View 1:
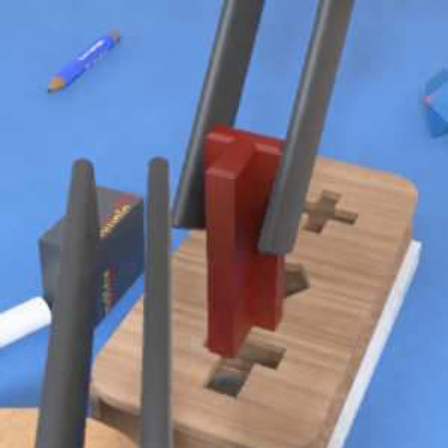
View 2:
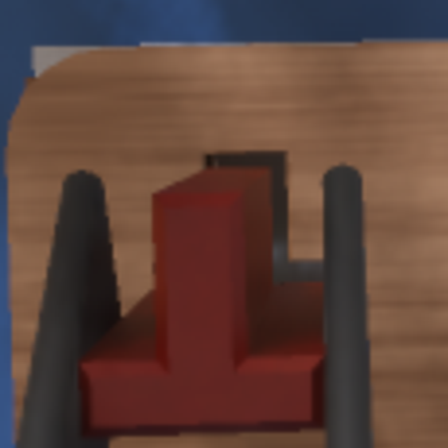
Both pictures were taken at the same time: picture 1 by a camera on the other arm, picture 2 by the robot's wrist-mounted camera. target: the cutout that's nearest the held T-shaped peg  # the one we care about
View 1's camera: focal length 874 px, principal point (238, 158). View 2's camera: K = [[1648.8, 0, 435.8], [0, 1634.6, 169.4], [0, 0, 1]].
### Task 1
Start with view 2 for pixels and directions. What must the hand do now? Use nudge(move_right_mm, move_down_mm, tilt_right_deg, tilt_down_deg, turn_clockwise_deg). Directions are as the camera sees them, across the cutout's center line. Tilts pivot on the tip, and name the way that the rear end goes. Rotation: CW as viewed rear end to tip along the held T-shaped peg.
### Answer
nudge(0.1, 0.0, 0, 0, 0)
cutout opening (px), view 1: (235, 363)
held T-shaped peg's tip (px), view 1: (235, 334)
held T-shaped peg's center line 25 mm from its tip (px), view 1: (236, 266)
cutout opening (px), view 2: (247, 244)
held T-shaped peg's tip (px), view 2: (241, 251)
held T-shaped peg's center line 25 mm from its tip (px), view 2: (228, 272)
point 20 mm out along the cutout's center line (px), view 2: (238, 257)
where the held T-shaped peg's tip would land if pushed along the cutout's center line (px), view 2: (246, 244)
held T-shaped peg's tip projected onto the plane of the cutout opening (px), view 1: (235, 363)
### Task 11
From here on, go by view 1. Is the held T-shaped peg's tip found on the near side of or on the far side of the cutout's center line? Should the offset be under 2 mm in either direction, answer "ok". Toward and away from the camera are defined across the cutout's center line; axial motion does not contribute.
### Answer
ok
